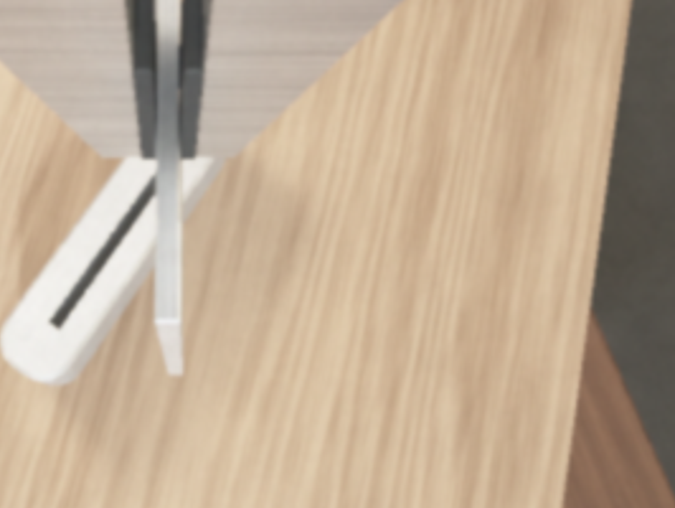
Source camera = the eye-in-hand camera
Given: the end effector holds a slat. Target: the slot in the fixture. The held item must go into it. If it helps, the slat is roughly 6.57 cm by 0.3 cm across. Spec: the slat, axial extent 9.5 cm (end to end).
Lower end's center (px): (175, 222)
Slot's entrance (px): (117, 236)
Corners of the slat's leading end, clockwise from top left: (169, 84), (181, 84), (183, 374), (169, 374)
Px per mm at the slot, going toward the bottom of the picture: 3.2
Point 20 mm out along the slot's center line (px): (113, 223)
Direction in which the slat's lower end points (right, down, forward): [0.02, 0.35, 0.94]
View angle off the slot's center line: 11°
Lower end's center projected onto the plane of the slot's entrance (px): (173, 278)
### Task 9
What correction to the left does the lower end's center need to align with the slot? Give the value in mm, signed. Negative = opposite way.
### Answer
+18
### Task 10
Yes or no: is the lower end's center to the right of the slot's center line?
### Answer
Yes
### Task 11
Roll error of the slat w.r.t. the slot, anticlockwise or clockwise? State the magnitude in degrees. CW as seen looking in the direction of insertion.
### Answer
35° anticlockwise
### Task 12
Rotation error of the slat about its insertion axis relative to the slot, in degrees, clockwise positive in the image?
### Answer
-35
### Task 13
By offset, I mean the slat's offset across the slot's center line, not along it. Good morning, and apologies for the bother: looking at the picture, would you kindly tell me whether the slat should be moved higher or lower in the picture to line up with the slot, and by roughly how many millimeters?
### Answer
Higher, by 13 mm
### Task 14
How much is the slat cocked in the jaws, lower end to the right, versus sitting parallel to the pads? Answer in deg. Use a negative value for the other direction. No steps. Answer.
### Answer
+1
